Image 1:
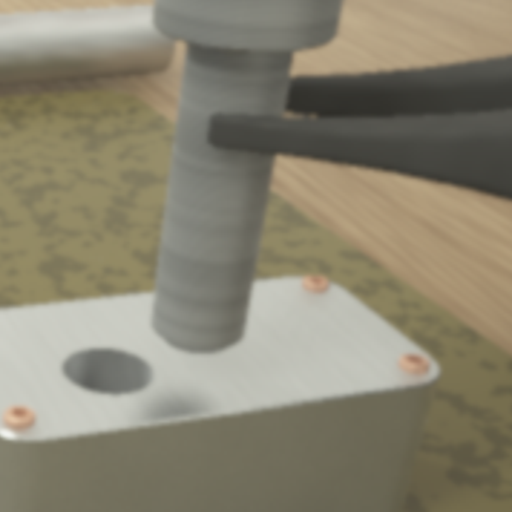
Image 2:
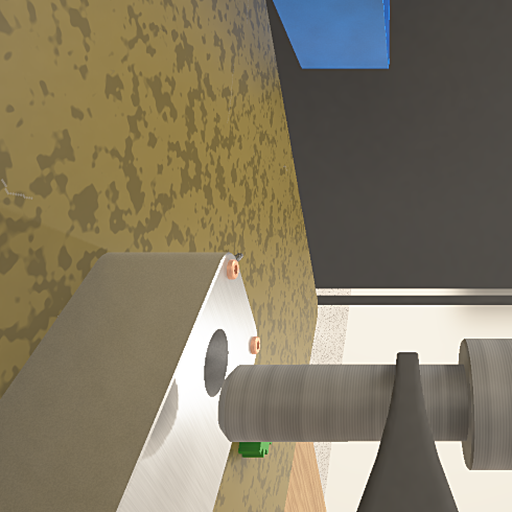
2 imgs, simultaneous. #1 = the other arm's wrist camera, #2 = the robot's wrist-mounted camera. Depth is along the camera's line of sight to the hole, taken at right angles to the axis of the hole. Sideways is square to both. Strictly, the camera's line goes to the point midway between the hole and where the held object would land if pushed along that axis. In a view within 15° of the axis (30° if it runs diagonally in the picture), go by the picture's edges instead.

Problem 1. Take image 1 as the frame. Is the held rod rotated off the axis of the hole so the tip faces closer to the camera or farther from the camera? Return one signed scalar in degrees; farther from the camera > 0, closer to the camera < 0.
0

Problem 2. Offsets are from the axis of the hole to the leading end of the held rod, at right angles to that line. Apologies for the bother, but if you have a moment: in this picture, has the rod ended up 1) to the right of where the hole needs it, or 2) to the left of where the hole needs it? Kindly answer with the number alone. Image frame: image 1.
1
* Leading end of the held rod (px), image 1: [195, 337]
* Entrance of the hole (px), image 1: [108, 370]
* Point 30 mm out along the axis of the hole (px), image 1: [126, 206]
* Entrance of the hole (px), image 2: [216, 362]
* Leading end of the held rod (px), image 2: [227, 402]
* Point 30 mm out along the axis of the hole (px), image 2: [341, 362]
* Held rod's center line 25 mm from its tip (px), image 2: [344, 401]
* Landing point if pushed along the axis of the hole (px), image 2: [193, 402]
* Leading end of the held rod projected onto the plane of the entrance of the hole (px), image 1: [189, 374]
